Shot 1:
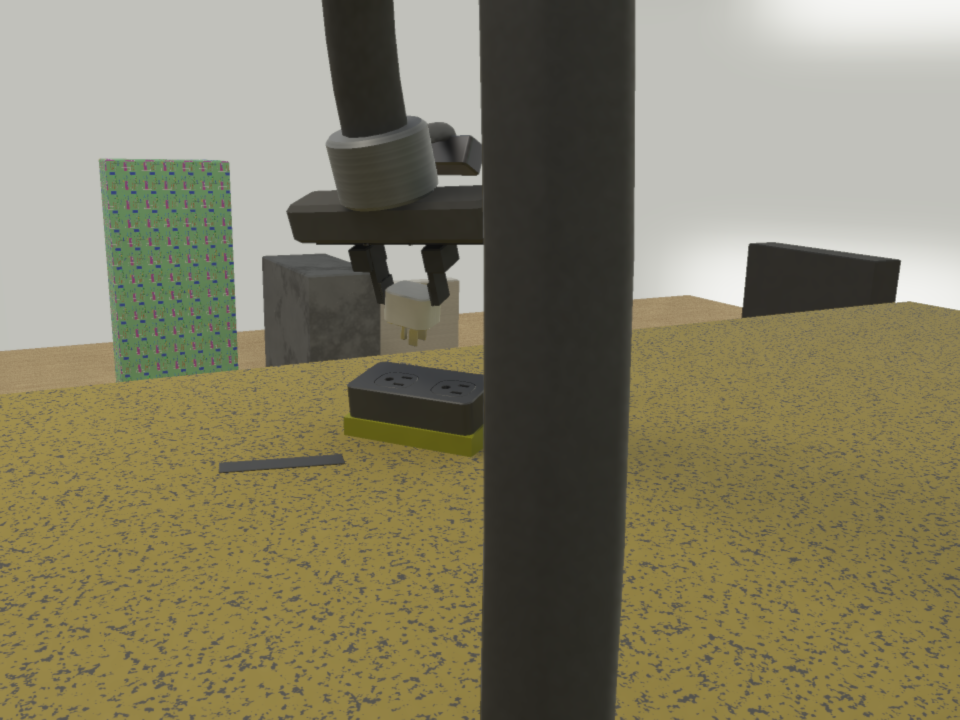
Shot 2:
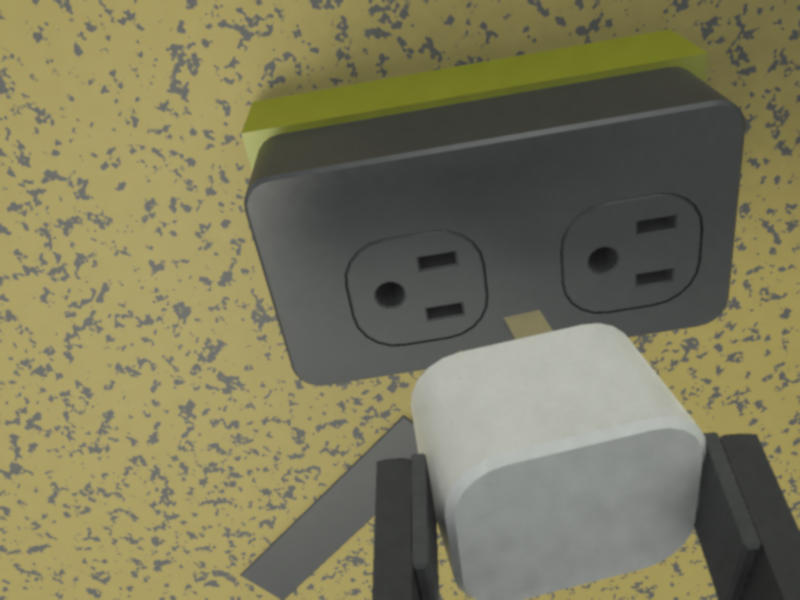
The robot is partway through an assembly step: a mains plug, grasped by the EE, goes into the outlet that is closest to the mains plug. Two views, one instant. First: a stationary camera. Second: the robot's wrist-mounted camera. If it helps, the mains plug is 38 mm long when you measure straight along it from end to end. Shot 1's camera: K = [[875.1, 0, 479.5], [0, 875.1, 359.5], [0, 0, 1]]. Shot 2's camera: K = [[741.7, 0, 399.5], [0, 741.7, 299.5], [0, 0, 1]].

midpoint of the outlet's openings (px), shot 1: [396, 380]
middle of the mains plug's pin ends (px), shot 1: [410, 340]
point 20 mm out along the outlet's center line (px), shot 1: [394, 354]
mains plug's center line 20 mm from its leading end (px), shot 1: [412, 314]
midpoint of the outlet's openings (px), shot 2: [417, 291]
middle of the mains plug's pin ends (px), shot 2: [494, 352]
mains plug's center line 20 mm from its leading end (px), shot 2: [533, 428]
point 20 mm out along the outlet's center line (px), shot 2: [425, 346]
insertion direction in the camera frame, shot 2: [-0.05, -0.53, 0.84]
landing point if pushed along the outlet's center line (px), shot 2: [471, 266]
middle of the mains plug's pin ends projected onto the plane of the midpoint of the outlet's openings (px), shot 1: [413, 380]

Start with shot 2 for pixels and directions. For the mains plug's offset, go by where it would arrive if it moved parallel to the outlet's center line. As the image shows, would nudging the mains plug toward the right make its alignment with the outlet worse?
Yes

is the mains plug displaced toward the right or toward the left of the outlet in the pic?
toward the right

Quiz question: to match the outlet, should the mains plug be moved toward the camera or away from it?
Away from it

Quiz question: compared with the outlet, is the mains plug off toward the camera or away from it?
Toward it

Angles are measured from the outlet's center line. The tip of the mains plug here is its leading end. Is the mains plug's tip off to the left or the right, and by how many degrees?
The left, 8°

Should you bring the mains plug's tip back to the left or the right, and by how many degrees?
The right, 8°

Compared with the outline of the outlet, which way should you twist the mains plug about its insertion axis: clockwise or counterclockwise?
Twist it counterclockwise.

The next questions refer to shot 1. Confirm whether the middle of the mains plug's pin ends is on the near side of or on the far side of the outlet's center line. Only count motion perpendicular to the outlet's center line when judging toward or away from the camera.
near side

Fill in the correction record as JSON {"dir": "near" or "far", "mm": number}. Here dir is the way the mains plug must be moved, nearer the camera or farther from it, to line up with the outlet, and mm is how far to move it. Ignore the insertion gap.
{"dir": "far", "mm": 2.5}
